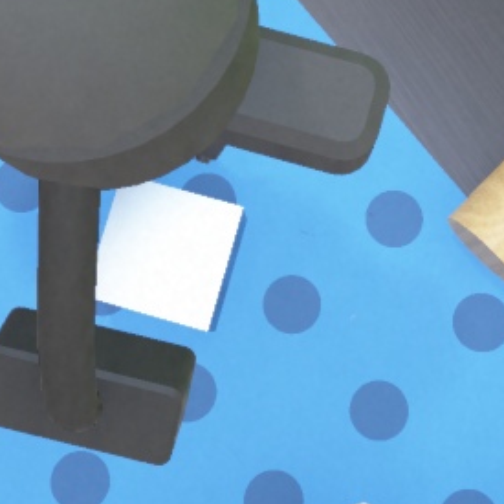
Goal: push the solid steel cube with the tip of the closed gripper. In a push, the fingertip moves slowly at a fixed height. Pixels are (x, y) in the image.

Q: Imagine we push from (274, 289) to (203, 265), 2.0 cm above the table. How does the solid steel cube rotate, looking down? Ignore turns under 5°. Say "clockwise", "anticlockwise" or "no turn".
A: no turn
